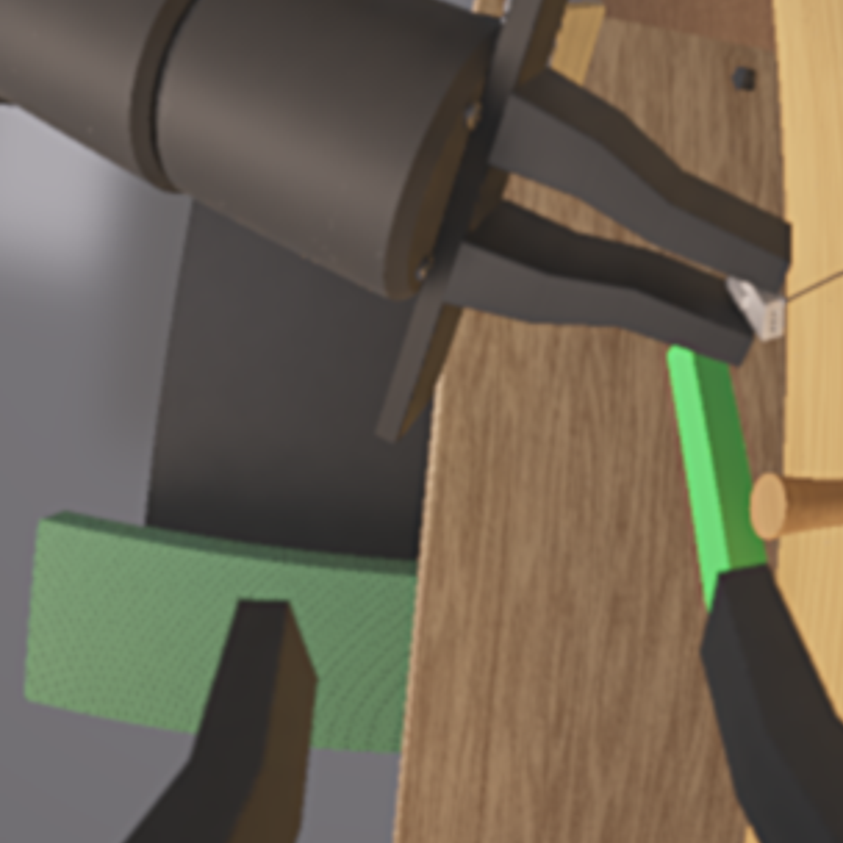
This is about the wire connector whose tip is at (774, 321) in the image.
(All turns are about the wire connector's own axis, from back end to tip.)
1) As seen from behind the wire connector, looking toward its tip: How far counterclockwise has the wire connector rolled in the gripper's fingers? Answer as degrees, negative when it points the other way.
-26

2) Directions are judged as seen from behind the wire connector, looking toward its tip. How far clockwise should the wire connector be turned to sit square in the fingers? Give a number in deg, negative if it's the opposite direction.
-26
